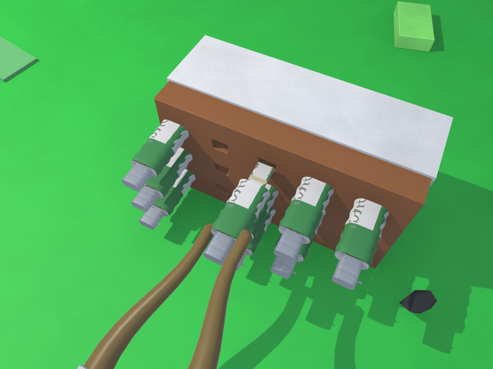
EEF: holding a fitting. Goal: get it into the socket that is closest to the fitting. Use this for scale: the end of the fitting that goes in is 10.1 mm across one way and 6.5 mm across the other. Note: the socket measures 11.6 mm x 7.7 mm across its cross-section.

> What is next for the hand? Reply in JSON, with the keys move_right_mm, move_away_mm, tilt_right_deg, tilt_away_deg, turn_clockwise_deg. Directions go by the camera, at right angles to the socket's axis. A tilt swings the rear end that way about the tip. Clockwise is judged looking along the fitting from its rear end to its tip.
{"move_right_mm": -0.3, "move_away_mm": 0.2, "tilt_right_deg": 0, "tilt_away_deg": 0, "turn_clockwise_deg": 1}
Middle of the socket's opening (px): [267, 165]
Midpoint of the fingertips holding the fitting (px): [229, 228]
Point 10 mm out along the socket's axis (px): [259, 178]
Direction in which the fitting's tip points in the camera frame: [0.45, -0.74, 0.50]
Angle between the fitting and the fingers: 0 deg
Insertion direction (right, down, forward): [0.45, -0.74, 0.50]
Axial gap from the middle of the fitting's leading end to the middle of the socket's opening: 1.9 mm
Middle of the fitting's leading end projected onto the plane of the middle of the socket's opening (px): [267, 165]
